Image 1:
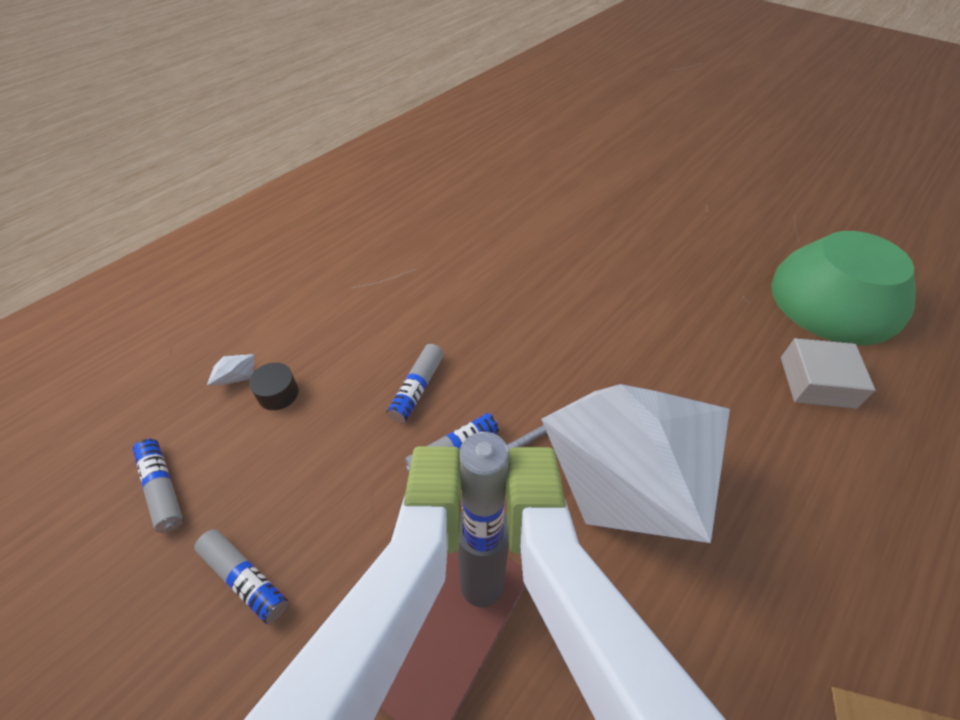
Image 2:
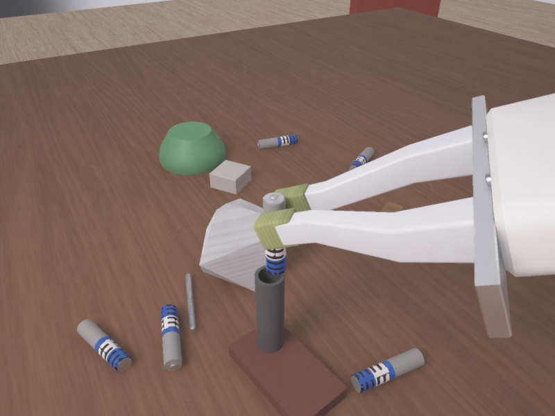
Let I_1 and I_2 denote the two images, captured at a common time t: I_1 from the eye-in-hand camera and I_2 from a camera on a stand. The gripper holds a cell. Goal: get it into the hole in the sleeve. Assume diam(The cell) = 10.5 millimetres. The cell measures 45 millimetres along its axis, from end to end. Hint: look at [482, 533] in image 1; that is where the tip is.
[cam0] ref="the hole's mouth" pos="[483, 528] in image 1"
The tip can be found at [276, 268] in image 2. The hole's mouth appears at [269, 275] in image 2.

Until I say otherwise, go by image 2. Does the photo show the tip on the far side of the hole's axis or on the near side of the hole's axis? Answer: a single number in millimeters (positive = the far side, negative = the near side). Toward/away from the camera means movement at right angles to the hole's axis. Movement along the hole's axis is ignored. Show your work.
Image 2: tip at [276, 268], hole at [269, 275]
Image 1: tip at [482, 533], hole at [483, 528]
Let g be the gap along the axis, d the offset away from image 2's camera, and s the offset to the right in image 2
s ≈ 3.6 mm
In image 2 it looks 3.4 mm out along the axis: 0.72 g + 0.69 d - 0.01 s = 3.4
In image 1 it looks -0.1 mm across the axis (right is positive): 0.93 d + 0.37 s = -0.1
Solving: g = 6.2 mm, d = -1.5 mm
Answer: -1.5
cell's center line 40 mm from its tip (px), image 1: [484, 461]
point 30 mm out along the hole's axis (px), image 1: [484, 481]
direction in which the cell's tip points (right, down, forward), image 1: [0.01, 0.65, 0.76]
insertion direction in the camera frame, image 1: [0.01, 0.63, 0.78]
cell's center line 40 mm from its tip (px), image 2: [274, 205]
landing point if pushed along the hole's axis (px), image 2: [276, 277]
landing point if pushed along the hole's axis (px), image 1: [482, 541]
